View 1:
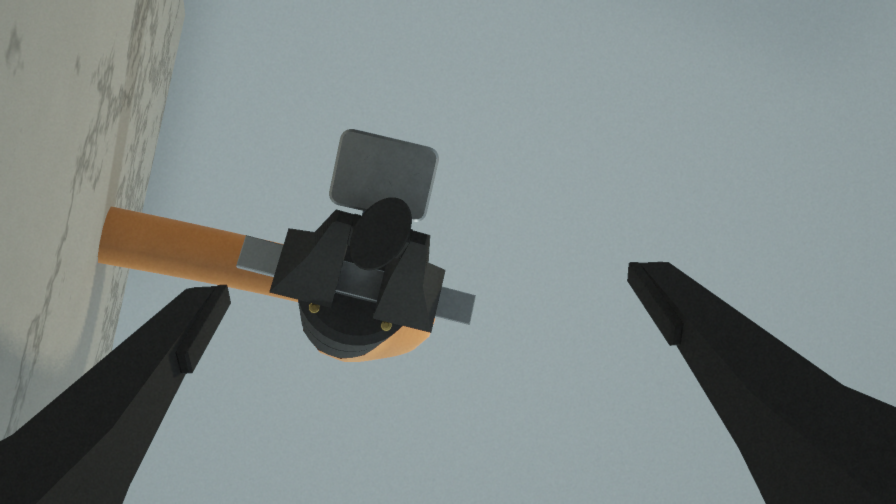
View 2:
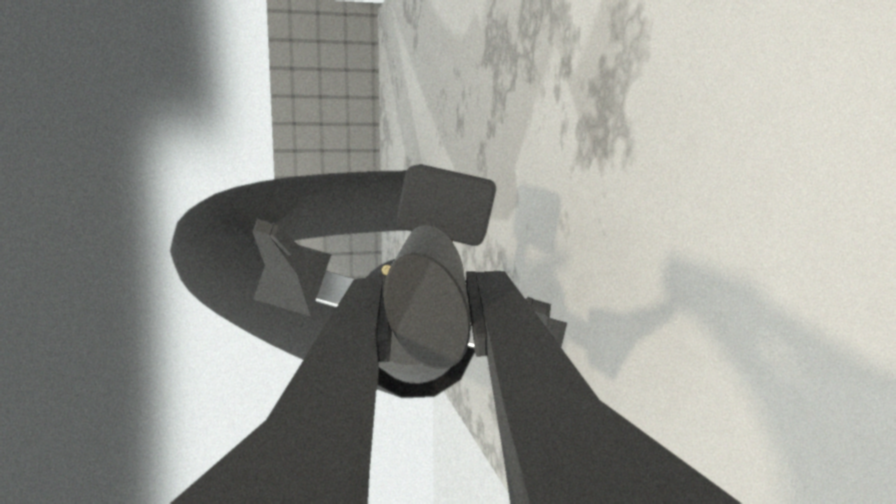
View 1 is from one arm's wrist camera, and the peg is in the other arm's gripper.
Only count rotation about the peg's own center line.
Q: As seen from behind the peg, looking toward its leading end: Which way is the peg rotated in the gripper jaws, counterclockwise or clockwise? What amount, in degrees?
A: counterclockwise, 17.8°
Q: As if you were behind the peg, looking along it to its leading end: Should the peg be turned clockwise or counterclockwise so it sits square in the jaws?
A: clockwise
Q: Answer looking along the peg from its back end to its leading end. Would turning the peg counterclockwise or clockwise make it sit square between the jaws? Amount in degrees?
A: clockwise, 17.8°
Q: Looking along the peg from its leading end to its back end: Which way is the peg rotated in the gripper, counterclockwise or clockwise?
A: clockwise
